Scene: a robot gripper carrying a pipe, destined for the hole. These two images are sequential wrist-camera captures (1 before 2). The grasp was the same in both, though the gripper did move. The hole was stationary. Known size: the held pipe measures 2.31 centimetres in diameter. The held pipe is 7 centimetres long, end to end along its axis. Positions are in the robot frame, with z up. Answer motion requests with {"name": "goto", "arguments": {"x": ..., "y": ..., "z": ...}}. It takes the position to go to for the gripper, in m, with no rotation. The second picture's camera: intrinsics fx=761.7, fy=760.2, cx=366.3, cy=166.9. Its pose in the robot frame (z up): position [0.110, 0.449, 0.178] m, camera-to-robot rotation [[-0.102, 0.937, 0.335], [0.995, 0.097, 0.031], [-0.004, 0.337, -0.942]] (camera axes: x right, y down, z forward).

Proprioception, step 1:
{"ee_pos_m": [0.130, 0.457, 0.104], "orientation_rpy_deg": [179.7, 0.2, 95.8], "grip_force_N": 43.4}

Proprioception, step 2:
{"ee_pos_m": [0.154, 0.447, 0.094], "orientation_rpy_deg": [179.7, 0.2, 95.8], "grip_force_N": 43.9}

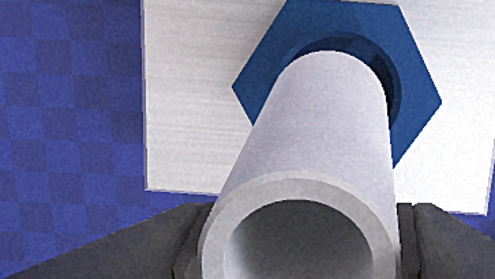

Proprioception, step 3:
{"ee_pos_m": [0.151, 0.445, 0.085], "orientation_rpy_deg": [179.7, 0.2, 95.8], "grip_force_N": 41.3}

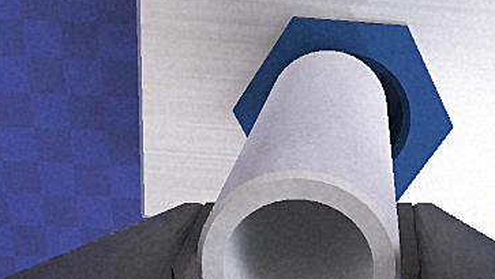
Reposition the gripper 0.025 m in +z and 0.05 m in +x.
{"name": "goto", "arguments": {"x": 0.201, "y": 0.445, "z": 0.110}}

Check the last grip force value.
41.3 N

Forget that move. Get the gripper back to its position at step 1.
{"name": "goto", "arguments": {"x": 0.130, "y": 0.457, "z": 0.104}}
